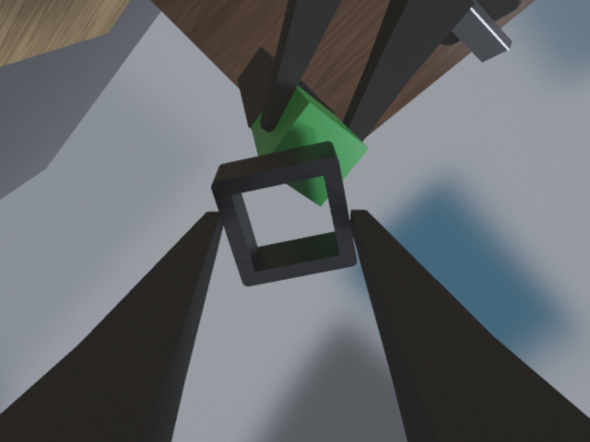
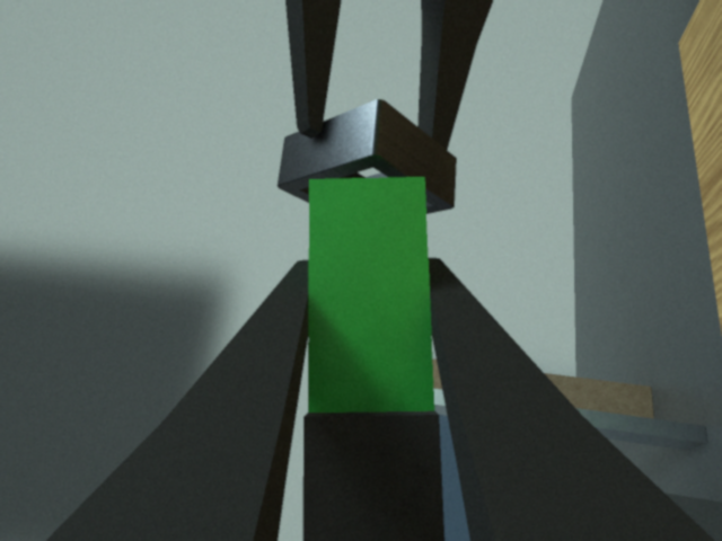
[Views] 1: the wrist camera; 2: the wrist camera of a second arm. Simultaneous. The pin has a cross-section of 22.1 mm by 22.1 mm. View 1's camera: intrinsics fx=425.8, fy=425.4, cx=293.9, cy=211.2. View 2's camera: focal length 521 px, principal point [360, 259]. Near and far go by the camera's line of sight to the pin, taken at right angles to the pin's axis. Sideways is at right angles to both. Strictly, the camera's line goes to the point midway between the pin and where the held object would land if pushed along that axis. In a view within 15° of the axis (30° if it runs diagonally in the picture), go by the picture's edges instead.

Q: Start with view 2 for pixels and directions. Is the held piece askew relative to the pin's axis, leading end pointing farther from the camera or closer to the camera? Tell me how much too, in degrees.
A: Closer, 5 degrees
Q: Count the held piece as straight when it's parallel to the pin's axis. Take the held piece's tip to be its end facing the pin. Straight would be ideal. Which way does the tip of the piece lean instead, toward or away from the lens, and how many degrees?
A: Toward the lens, 5°
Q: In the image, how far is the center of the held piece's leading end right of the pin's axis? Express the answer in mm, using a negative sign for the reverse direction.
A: -0.2
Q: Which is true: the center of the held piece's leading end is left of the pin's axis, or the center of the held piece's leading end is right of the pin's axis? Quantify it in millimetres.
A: Left, 0.2 mm
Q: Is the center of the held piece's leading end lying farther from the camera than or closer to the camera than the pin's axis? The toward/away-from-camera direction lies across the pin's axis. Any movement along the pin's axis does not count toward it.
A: Farther
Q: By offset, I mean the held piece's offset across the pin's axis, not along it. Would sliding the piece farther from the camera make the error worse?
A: Yes
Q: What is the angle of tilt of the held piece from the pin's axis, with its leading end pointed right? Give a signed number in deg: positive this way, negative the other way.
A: -6
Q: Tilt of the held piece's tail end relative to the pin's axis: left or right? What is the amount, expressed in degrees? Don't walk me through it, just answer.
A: Right, 6 degrees
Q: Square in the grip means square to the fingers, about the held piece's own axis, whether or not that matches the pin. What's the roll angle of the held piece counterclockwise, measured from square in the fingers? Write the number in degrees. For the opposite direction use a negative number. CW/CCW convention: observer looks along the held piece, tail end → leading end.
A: 12
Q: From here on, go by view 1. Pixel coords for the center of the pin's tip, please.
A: [315, 157]
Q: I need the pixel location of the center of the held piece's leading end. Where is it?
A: [287, 204]
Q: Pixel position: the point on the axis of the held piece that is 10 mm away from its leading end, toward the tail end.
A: [287, 220]
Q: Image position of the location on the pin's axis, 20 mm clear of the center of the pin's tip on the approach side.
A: [332, 184]
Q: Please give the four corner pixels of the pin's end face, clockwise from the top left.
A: [309, 102], [369, 148], [320, 207], [260, 167]
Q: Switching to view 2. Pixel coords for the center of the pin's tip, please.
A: [367, 196]
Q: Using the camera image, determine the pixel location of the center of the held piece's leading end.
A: [366, 197]
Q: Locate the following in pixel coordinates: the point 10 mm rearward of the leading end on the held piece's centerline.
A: [370, 160]
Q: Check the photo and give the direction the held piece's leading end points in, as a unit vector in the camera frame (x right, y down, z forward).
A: [-0.09, 0.95, -0.28]
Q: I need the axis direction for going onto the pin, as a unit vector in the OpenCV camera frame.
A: [0.01, 0.98, -0.21]
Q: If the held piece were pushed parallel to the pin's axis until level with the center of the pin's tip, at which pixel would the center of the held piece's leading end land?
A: [366, 216]
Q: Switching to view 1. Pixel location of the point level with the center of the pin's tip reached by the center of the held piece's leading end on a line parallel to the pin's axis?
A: [284, 197]
